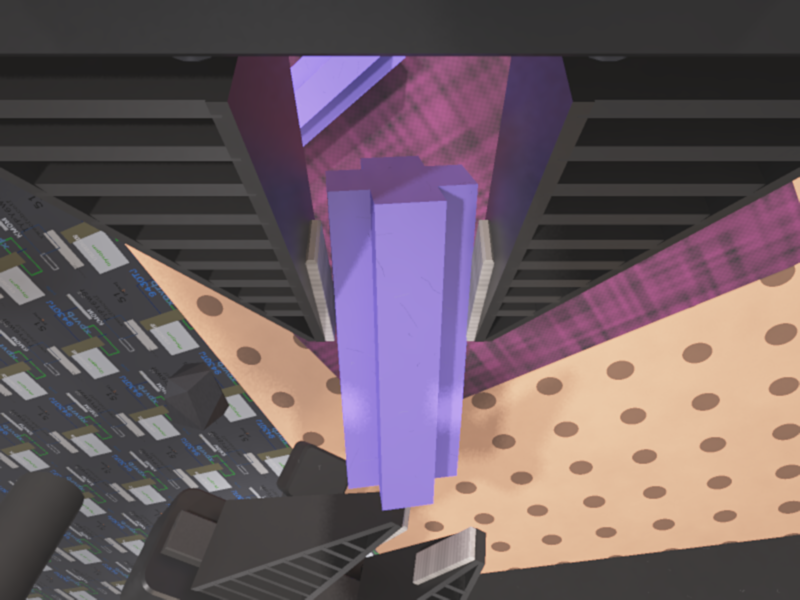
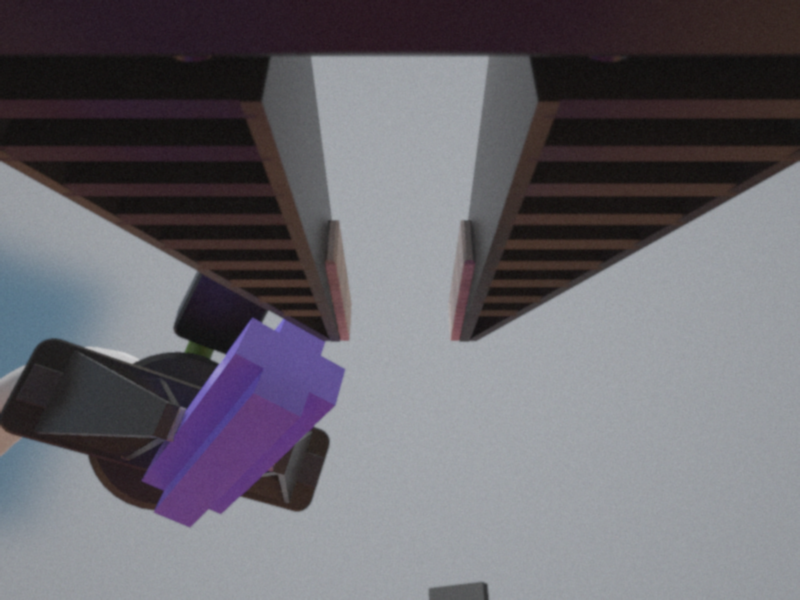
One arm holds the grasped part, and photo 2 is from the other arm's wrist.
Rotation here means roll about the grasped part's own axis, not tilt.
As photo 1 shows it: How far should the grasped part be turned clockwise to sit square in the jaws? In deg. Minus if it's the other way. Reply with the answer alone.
8
